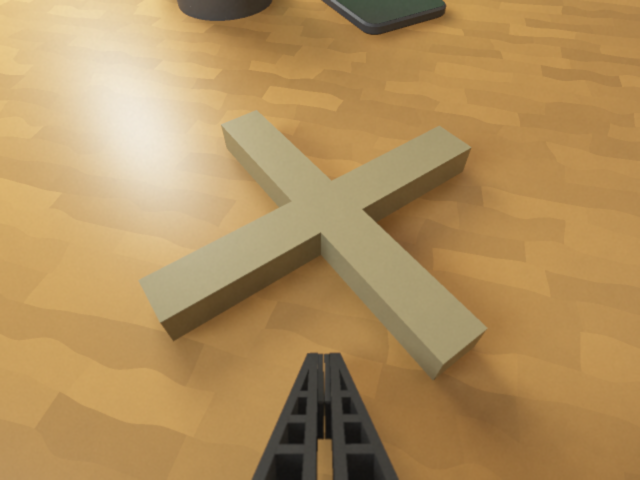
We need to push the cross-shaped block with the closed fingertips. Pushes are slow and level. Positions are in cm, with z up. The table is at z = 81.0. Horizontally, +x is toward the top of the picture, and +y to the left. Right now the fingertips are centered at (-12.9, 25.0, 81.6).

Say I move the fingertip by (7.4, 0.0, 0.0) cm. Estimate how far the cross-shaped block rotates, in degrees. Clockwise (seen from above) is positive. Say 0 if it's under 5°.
0
